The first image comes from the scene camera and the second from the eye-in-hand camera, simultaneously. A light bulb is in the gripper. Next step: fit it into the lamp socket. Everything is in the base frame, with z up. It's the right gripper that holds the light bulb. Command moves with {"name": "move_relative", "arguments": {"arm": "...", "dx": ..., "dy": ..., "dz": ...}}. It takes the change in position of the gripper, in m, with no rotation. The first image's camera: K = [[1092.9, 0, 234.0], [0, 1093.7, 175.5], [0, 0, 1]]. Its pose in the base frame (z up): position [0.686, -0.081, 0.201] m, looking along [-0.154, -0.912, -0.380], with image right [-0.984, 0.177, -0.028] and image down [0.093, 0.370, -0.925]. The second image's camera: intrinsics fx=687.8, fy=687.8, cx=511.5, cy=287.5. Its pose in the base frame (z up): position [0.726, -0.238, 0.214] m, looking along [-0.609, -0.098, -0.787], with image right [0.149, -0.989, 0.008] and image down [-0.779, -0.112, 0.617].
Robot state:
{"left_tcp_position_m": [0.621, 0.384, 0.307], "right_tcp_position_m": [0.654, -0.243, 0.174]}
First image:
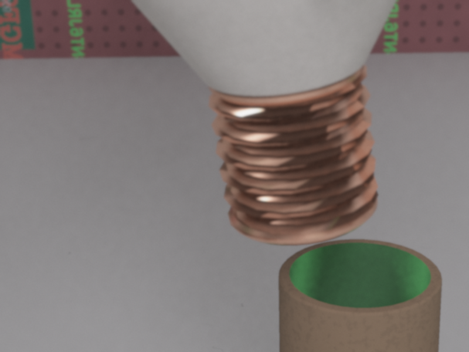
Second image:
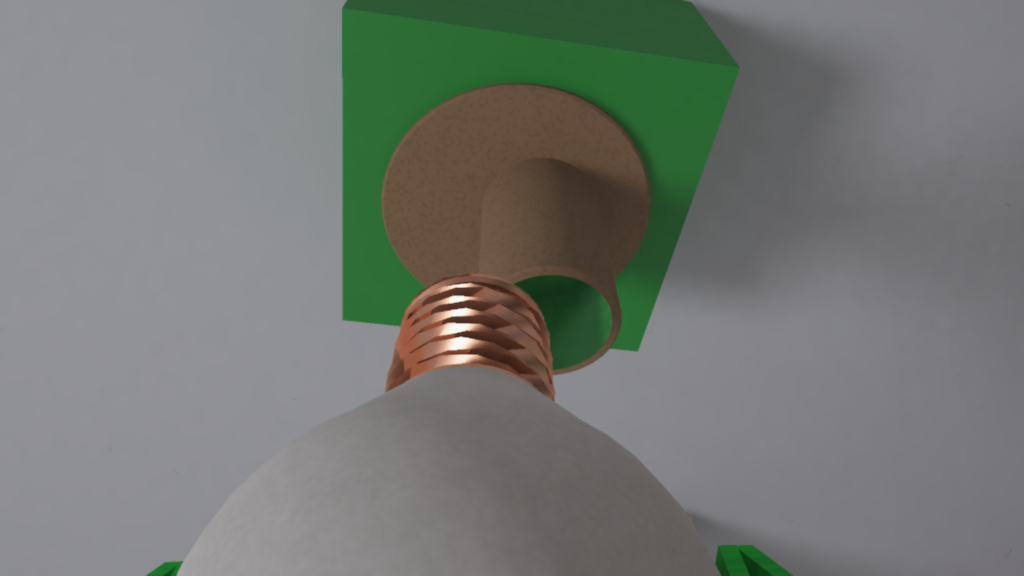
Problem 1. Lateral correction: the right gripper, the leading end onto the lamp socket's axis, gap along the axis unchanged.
{"name": "move_relative", "arguments": {"arm": "right", "dx": -0.015, "dy": -0.017, "dz": 0.000}}
